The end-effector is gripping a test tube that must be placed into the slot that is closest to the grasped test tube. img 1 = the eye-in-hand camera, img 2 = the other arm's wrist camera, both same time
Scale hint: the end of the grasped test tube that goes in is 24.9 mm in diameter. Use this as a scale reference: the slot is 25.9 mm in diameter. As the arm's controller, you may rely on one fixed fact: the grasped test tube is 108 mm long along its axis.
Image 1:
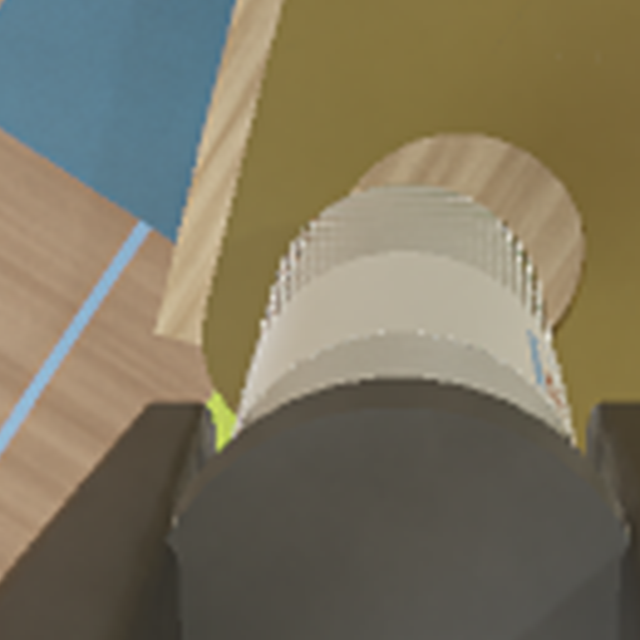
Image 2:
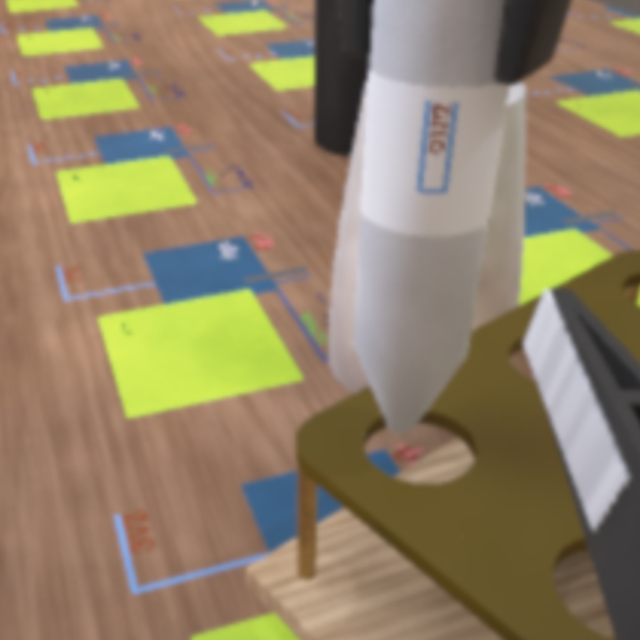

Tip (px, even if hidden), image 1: [408, 266]
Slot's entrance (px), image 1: [459, 258]
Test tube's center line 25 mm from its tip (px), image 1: [406, 323]
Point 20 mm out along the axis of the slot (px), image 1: [463, 309]
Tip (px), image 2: [401, 424]
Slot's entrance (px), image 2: [419, 444]
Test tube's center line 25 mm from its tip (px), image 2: [411, 333]
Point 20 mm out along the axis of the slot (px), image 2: [427, 375]
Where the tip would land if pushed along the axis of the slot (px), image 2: [400, 436]
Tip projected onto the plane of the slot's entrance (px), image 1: [408, 258]

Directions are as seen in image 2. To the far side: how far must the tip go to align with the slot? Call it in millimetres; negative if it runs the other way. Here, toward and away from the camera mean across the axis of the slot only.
-2.2

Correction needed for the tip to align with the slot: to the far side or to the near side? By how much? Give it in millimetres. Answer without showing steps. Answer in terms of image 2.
2.2 mm to the near side

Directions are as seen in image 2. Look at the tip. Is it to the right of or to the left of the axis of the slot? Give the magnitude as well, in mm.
4.7 mm left

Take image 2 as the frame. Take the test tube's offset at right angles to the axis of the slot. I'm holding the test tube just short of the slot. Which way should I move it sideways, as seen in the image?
Right.

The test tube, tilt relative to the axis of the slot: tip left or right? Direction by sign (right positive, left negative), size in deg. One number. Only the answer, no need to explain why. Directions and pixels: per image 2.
-1

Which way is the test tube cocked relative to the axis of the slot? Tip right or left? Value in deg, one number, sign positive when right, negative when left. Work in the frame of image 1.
0
